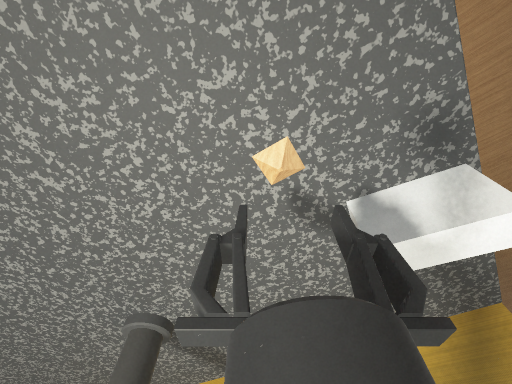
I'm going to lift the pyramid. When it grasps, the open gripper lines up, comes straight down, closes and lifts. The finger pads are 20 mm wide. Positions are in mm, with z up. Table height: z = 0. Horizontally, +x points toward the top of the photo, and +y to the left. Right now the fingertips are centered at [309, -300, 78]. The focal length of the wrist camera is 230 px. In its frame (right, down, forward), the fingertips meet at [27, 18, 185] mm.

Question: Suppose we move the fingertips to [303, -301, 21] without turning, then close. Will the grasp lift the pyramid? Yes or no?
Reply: No

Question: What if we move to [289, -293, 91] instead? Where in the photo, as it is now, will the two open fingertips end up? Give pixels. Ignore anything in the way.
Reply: [239, 244] and [323, 244]

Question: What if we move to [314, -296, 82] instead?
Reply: [241, 213] and [329, 213]
